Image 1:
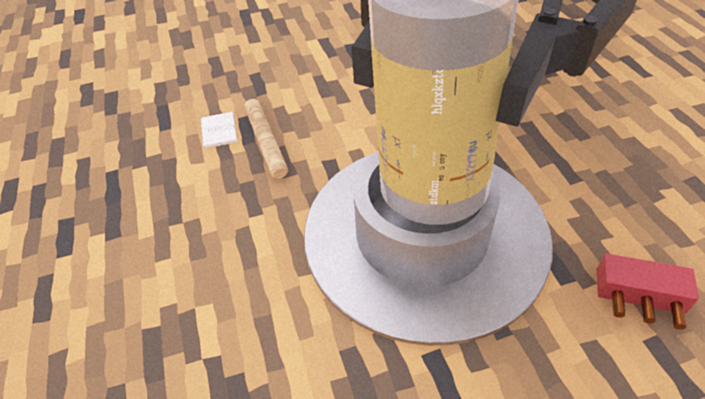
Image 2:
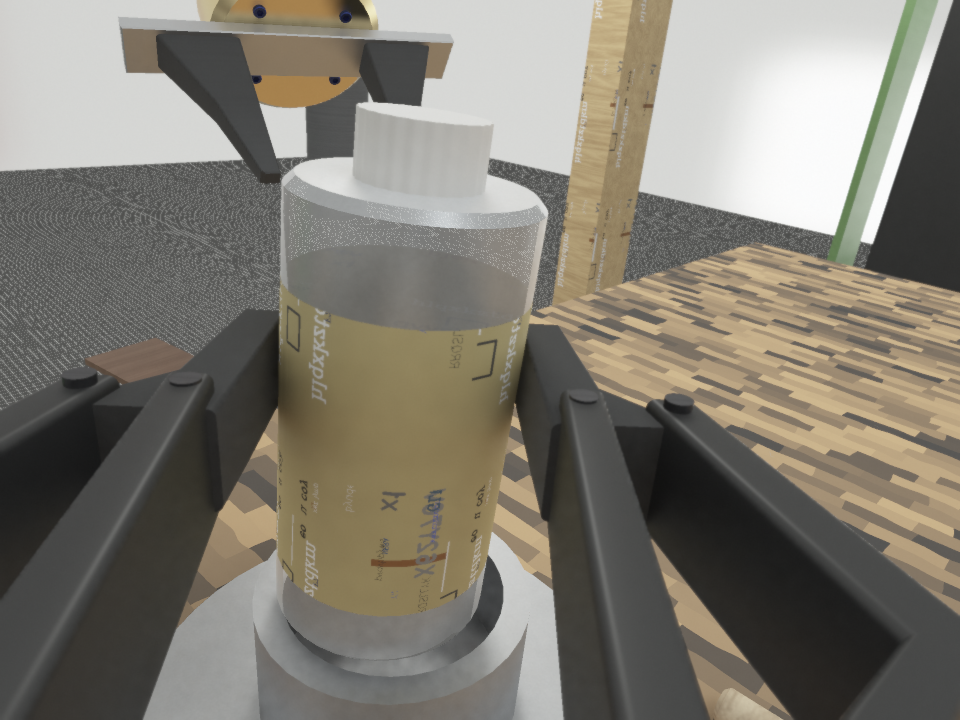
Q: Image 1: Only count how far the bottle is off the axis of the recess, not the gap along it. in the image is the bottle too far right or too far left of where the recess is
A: too far right

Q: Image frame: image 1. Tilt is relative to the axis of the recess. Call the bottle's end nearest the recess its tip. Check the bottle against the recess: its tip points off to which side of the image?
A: Right
